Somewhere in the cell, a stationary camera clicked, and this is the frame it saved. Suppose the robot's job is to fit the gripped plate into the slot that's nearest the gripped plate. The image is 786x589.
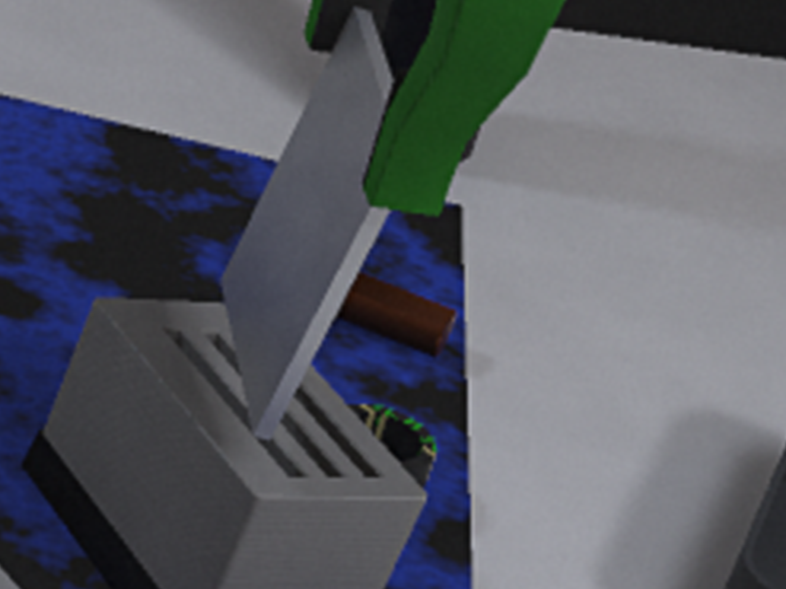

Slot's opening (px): (233, 399)
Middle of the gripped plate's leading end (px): (244, 358)
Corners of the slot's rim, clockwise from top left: (164, 328), (181, 329), (306, 475), (289, 475)
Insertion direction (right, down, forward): [-0.32, 0.81, 0.48]
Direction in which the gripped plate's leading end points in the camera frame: [-0.35, 0.74, 0.57]
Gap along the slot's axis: 12 mm
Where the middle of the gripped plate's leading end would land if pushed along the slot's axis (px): (227, 398)
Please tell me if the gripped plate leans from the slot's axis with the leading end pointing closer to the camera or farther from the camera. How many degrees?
Farther, 6°
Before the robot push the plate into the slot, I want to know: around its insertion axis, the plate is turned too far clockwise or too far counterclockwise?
Too far clockwise
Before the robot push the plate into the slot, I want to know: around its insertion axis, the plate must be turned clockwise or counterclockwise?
Counterclockwise
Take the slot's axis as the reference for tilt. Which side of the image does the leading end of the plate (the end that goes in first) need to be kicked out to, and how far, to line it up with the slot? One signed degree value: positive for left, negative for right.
-3°
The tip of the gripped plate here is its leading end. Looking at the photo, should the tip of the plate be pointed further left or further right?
It should be pointed further right.
